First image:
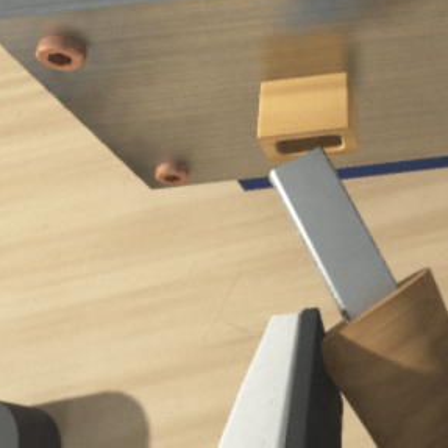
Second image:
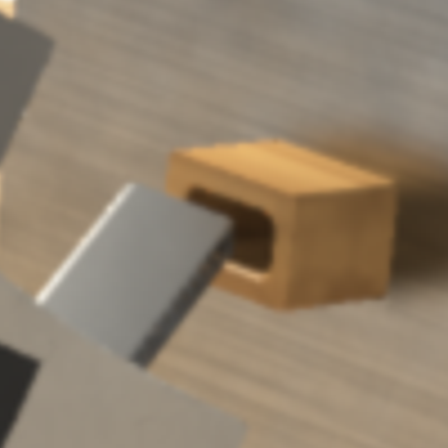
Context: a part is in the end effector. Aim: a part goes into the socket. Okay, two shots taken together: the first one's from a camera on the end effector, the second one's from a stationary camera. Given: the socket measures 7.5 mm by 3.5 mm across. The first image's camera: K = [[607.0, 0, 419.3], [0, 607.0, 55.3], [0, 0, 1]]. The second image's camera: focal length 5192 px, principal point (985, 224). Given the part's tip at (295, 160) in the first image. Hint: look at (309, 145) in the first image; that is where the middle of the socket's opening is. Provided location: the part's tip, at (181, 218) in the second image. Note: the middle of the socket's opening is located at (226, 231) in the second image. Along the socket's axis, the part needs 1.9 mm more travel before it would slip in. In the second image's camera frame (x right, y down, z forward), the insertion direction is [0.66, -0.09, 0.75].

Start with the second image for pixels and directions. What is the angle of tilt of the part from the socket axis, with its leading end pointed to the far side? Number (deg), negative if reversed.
17
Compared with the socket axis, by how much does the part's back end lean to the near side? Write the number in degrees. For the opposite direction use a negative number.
17
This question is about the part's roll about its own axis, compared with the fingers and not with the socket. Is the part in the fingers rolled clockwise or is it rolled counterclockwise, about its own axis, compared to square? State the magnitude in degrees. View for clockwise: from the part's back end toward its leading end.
Clockwise, 23 degrees
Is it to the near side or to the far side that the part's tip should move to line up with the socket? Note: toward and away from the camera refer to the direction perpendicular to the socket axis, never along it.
Near side
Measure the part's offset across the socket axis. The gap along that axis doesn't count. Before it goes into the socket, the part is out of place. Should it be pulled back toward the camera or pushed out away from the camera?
Pulled back
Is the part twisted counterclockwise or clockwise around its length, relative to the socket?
Clockwise
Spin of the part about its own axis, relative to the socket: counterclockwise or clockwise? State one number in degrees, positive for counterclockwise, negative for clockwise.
-18
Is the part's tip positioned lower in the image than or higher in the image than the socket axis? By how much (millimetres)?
Higher, 1.0 mm
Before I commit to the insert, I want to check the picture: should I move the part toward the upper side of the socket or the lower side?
Move it toward the lower side in the picture.
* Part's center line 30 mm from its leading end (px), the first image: (430, 413)
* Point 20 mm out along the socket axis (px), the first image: (307, 332)
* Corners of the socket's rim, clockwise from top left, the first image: (273, 142), (339, 134), (344, 149), (281, 156)
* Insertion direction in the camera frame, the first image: [-0.10, -0.81, 0.58]
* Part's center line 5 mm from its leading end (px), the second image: (142, 269)
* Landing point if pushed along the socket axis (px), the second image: (208, 215)
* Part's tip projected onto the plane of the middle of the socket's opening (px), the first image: (295, 145)
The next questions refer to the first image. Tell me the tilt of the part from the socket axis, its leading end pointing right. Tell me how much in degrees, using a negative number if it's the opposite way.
-29
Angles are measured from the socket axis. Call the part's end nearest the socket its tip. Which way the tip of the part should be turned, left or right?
It should be turned to the right.
